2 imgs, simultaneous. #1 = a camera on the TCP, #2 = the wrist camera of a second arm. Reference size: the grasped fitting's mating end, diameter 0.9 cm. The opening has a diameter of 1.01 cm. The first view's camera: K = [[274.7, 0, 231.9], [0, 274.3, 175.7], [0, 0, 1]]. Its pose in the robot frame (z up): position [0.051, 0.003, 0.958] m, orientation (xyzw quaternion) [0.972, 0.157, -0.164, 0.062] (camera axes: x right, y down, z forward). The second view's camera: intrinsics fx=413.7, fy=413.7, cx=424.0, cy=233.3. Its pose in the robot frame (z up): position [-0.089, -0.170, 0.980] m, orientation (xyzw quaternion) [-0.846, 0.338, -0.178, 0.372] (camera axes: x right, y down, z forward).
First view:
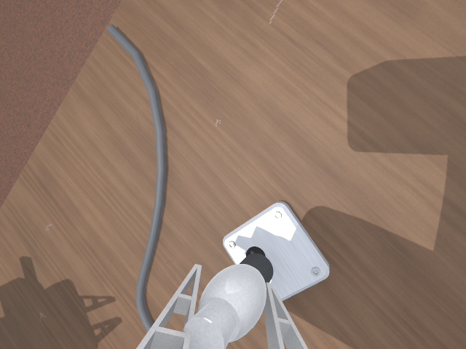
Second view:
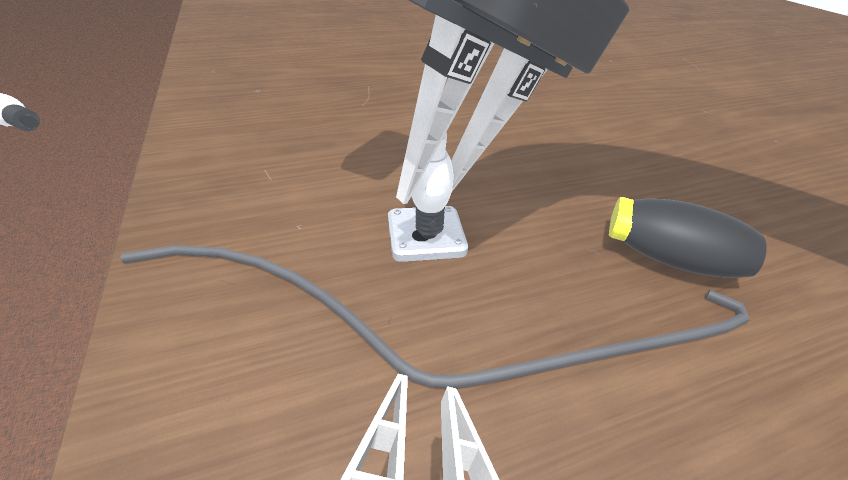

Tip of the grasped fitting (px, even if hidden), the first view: [260, 265]
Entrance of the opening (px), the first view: [255, 256]
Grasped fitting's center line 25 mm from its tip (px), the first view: [243, 287]
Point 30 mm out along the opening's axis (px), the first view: [235, 283]
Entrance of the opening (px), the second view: [421, 235]
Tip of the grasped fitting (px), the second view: [429, 233]
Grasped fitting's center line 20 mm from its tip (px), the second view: [430, 204]
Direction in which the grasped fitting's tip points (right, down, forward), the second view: [-0.02, 0.74, 0.67]
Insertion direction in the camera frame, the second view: [-0.05, 0.75, 0.66]
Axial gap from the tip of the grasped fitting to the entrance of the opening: 1.0 mm
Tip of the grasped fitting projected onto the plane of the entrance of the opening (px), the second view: [429, 234]
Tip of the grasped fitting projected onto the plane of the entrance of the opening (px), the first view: [260, 264]

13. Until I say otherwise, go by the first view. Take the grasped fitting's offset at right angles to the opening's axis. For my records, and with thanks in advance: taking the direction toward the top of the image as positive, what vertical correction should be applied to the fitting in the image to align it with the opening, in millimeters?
+3.6 mm

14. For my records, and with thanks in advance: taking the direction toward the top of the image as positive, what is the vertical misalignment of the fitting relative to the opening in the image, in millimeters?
-3.6 mm

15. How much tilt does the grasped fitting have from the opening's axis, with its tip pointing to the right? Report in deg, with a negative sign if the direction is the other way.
1

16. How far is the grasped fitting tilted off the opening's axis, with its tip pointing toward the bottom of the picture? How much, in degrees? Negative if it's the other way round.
1

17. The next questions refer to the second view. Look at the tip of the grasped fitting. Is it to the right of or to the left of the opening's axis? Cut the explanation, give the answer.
Right
